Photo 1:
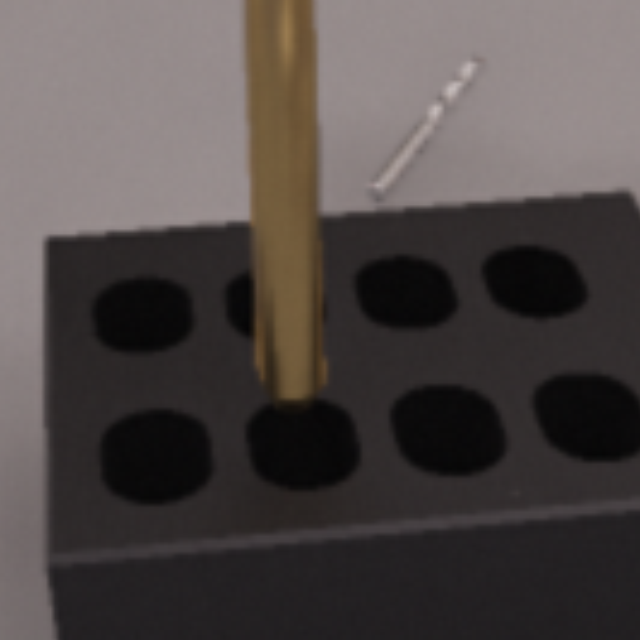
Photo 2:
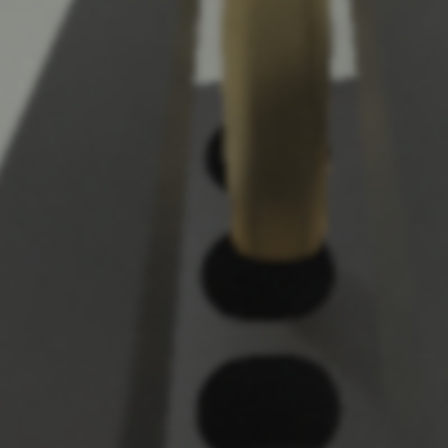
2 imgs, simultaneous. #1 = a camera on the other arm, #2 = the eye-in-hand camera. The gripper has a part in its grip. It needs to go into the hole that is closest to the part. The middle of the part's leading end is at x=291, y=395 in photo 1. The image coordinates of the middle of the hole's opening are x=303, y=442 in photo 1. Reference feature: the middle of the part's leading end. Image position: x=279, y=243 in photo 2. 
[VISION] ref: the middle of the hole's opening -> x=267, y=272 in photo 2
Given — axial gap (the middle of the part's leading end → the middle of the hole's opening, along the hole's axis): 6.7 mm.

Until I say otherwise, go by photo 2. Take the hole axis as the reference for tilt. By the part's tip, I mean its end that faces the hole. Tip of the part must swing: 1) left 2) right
2
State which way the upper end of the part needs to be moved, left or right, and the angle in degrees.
Left, 3 degrees
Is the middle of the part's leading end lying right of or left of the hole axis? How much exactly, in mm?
Right, 2 mm
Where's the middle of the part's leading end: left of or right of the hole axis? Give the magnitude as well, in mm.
Right, 2 mm
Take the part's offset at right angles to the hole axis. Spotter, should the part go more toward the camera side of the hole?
Yes
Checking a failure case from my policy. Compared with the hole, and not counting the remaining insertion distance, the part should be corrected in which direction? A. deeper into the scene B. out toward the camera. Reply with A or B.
B
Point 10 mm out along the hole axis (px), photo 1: x=301, y=384
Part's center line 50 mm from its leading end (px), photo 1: x=279, y=52
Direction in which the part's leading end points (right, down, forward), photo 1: [0.03, 0.82, 0.57]
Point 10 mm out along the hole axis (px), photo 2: x=263, y=240
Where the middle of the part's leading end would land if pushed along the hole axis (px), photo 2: x=281, y=264
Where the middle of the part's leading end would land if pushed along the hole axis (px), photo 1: x=292, y=433
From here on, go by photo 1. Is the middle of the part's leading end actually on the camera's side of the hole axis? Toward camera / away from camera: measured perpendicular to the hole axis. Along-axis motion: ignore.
No
